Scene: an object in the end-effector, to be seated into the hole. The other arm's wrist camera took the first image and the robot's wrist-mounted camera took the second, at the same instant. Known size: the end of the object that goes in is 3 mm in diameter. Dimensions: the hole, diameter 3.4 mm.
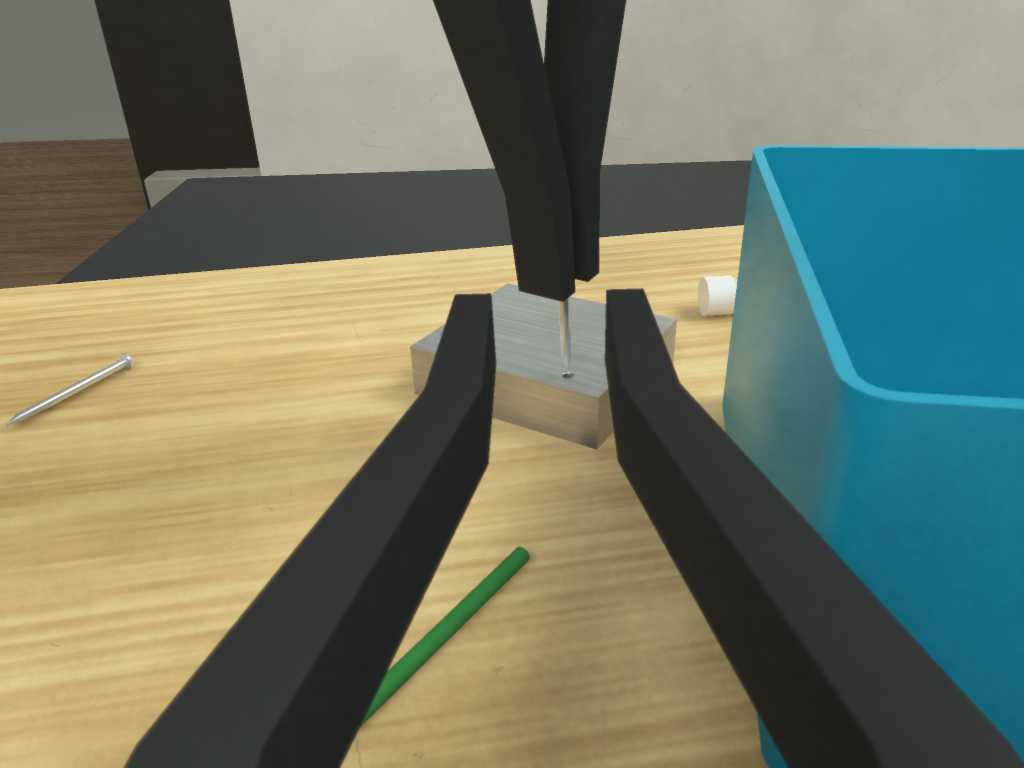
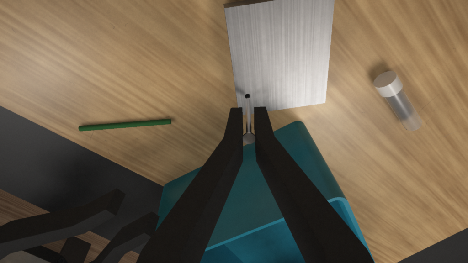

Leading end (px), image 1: (567, 368)
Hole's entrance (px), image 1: (567, 375)
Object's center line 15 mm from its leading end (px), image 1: (565, 324)
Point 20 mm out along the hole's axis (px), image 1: (568, 313)
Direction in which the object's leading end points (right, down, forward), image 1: [0.09, 0.82, 0.56]
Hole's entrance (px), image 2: (247, 96)
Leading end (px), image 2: (247, 97)
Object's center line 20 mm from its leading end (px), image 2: (248, 112)
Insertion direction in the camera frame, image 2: [-0.07, -0.57, 0.82]
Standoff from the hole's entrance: 2.4 mm
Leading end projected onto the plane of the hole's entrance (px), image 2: (247, 96)
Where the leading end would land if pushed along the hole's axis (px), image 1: (567, 375)
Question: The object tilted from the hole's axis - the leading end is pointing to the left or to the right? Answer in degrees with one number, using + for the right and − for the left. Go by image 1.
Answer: 3
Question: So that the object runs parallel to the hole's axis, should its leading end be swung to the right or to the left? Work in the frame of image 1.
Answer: Left
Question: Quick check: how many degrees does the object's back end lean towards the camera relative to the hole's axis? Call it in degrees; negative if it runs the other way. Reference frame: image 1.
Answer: 5
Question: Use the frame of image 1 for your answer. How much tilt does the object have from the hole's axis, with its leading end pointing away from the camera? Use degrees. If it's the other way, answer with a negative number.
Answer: 5
